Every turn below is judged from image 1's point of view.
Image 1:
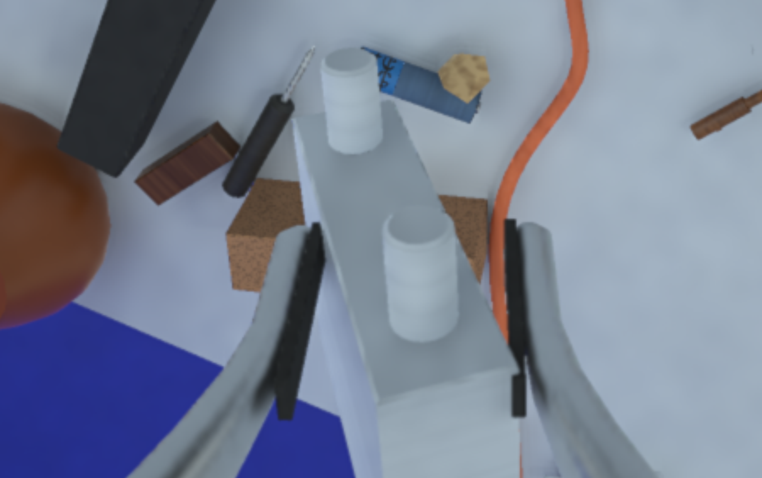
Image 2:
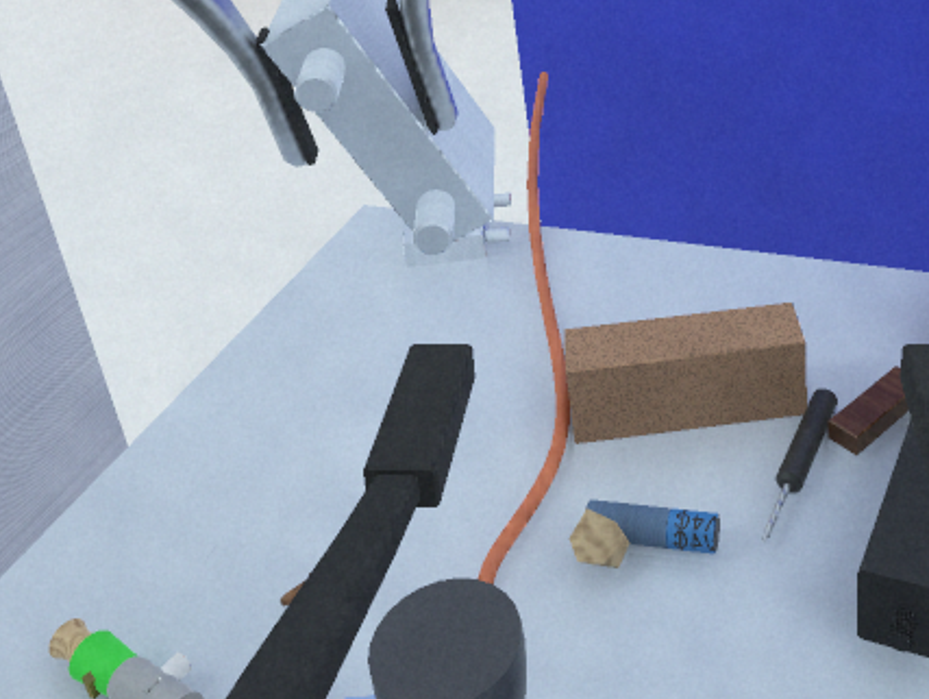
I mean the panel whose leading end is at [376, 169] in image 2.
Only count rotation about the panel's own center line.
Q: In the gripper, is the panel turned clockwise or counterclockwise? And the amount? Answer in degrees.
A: Counterclockwise, 17°
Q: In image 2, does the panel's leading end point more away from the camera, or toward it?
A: Toward
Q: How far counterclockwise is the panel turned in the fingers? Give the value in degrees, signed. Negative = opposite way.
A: 17
